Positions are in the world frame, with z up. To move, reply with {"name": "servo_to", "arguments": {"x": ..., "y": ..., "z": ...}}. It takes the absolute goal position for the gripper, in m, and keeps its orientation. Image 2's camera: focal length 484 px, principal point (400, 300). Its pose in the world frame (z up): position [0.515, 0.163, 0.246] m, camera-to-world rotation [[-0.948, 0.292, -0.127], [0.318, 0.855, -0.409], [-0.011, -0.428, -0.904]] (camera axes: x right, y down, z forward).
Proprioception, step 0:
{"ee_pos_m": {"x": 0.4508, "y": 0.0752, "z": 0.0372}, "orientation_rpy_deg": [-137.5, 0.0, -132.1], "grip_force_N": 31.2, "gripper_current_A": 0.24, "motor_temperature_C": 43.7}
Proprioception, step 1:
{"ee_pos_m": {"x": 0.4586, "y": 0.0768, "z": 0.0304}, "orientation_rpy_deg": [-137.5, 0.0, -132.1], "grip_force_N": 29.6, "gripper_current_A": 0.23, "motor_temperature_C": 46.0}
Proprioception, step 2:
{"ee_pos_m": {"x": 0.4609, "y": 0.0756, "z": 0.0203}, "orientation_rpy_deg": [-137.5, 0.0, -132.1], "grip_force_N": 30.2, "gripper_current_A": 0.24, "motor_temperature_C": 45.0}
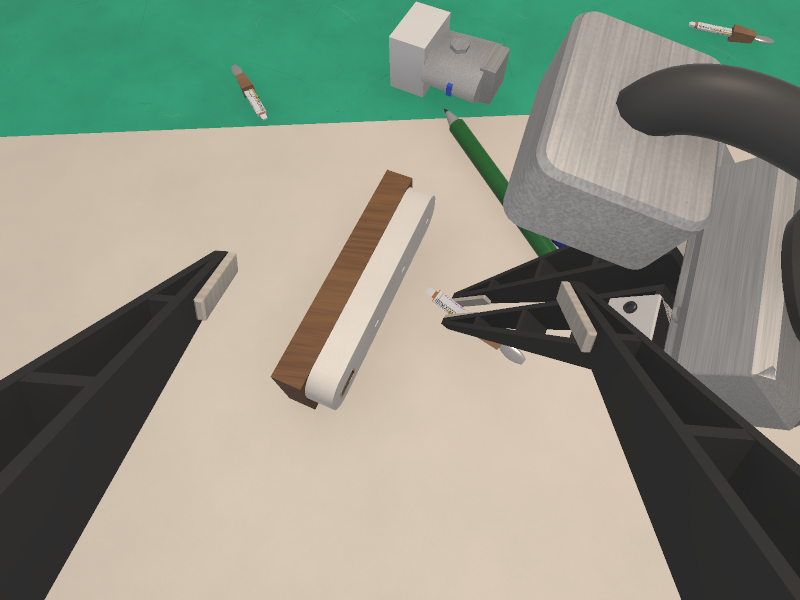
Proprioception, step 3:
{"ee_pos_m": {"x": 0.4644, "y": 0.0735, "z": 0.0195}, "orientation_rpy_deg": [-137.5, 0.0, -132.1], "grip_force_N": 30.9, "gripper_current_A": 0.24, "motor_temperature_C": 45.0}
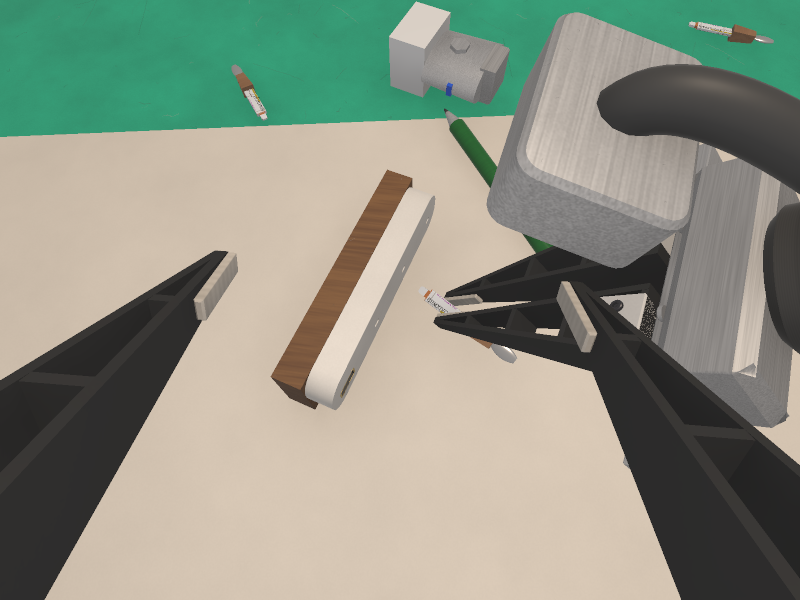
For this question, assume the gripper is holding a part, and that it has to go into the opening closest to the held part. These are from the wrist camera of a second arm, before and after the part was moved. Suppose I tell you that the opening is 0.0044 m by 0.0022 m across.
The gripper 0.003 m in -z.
{"name": "servo_to", "arguments": {"x": 0.4644, "y": 0.0735, "z": 0.0165}}
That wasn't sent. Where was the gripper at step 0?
{"x": 0.4508, "y": 0.0752, "z": 0.0372}
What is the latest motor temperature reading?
45.0 C
